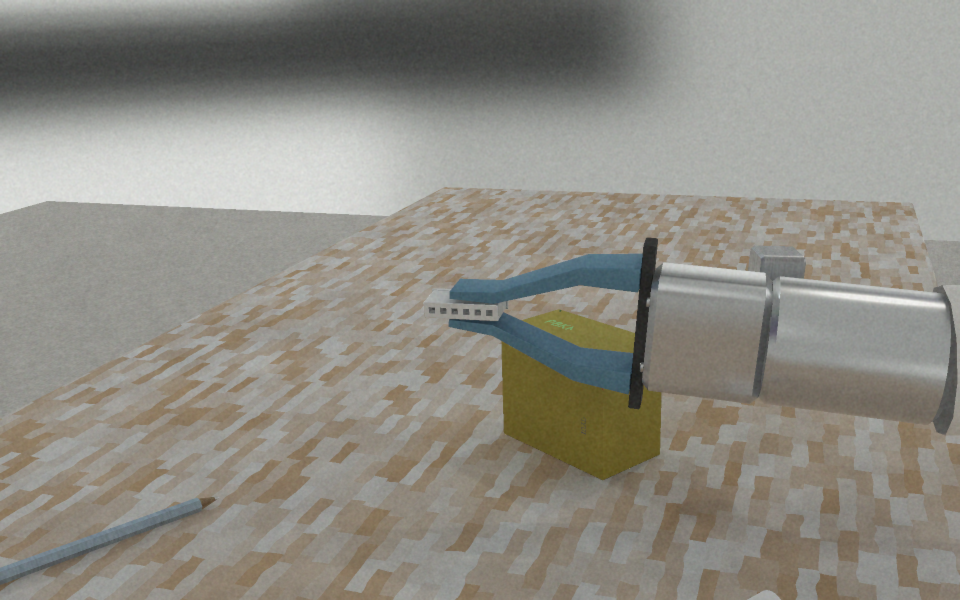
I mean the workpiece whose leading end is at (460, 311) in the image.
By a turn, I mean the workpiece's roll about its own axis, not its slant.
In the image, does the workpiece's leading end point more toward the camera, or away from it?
toward
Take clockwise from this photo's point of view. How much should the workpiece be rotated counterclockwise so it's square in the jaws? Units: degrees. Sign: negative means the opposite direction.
-4
